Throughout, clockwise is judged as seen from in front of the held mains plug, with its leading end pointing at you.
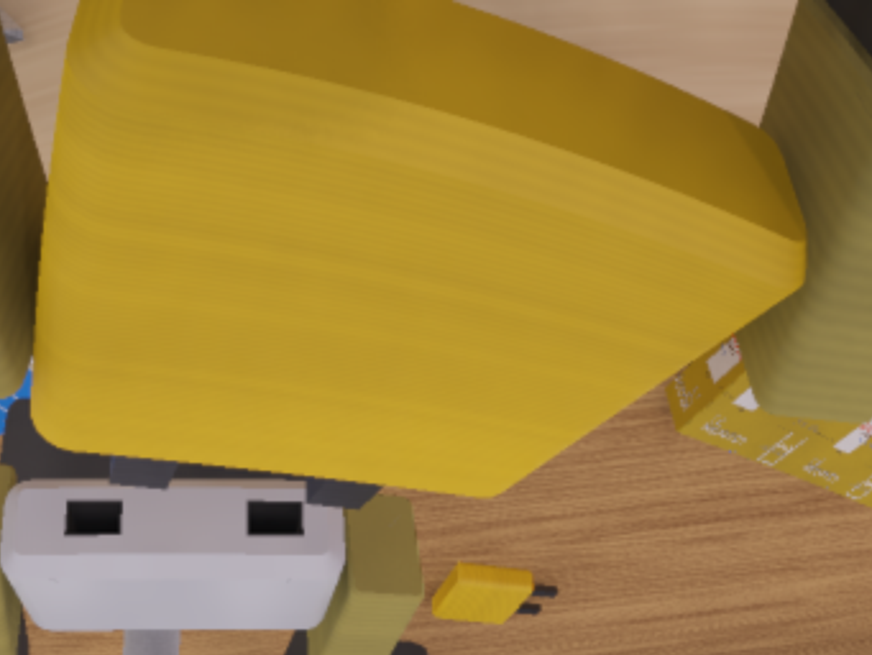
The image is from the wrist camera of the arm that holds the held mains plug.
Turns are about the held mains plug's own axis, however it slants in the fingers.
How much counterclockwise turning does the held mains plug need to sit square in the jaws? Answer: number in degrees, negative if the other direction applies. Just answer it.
3
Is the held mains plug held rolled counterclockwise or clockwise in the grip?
clockwise
